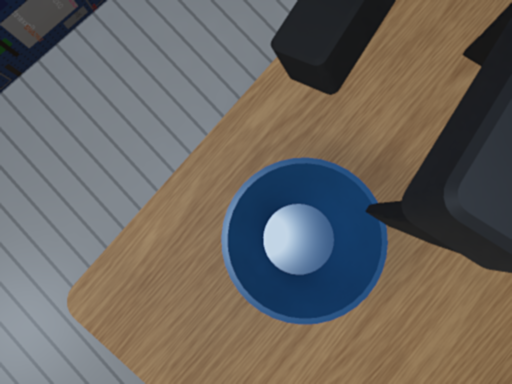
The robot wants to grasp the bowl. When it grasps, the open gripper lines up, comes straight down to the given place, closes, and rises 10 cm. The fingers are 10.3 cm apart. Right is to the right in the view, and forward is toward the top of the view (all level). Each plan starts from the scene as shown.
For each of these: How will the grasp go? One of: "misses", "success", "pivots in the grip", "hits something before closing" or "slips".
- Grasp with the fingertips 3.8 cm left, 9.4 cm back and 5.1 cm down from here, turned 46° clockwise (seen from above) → hits something before closing
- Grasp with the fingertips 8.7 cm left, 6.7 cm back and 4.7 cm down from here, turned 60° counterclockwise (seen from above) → success
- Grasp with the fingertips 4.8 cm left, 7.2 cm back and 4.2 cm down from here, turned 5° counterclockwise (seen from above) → success
